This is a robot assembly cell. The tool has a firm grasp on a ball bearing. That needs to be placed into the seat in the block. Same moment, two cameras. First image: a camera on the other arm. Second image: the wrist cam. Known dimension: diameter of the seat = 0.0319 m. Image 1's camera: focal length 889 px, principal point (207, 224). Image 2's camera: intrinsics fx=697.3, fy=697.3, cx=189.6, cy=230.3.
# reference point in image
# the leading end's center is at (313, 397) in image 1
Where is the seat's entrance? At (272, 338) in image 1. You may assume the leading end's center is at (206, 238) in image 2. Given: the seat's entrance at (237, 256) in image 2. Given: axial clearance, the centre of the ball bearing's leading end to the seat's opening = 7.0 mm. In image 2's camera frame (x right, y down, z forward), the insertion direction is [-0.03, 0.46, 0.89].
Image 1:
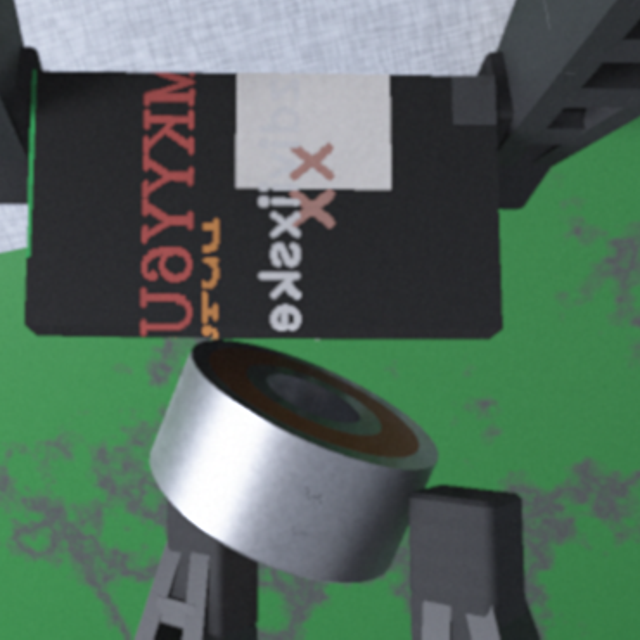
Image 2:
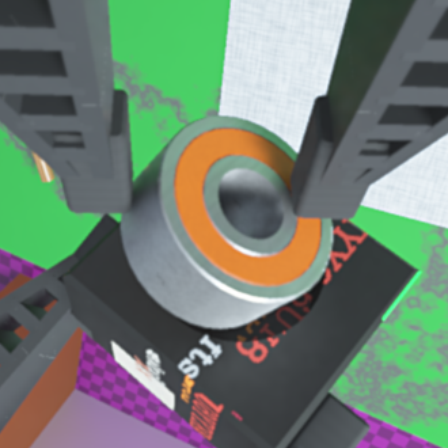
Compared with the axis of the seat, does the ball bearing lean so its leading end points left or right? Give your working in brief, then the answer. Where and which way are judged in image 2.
Leading end at (206, 238)
10 mm back along its center line: (237, 214)
If it were straight, that would be at (210, 209)
The difference has a component of 27.6 px right
At about 6.36 px/mm, that's 27.6 / 6.36 = 4.3 mm
Its tail end leans asin(4.3 / 10) = 25° that way, so its leading end points left
Answer: left
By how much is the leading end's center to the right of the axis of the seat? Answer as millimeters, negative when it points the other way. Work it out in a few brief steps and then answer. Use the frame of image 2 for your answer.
Leading end at (206, 238), seat at (237, 256)
Gap along the axis ≈ 7.0 mm
Pushed straight in, it lands at (204, 255)
Its miss has a component of 32.8 px left
Scale that way ≈ 5.61 px/mm
Offset = 32.8 / 5.61 = 5.8 mm
Answer: -5.8
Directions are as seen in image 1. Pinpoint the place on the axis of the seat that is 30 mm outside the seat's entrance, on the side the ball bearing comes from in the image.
(273, 589)
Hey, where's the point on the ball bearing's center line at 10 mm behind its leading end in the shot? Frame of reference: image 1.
(282, 471)
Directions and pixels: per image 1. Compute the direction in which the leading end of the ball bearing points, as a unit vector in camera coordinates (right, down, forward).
[0.36, -0.92, -0.15]
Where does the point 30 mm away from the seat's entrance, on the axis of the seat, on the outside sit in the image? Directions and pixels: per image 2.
(257, 165)
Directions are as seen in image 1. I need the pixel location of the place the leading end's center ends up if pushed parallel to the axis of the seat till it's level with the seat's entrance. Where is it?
(313, 339)
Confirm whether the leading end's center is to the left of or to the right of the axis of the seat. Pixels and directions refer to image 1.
right
